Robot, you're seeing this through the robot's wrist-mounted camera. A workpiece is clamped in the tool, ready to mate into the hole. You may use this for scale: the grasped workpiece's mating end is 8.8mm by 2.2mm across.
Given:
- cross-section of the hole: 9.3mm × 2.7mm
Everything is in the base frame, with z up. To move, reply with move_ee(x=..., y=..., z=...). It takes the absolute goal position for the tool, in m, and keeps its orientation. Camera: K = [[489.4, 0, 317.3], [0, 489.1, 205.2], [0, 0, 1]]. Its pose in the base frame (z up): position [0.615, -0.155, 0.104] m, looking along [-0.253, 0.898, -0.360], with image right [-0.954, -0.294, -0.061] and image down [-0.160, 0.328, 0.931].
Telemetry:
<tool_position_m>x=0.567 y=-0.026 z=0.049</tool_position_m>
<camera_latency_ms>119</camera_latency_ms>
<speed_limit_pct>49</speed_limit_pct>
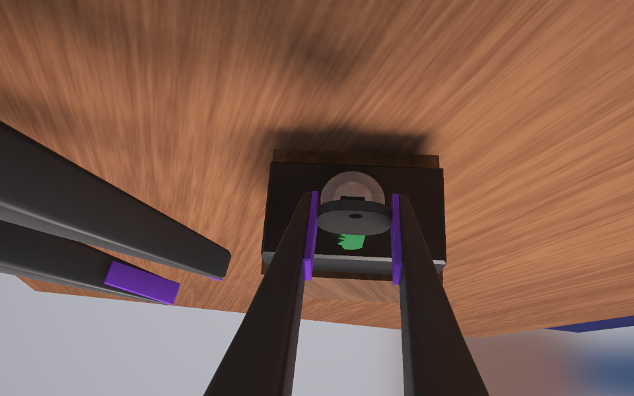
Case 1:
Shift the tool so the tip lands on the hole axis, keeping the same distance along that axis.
move_ee(x=0.566, y=-0.026, z=0.029)
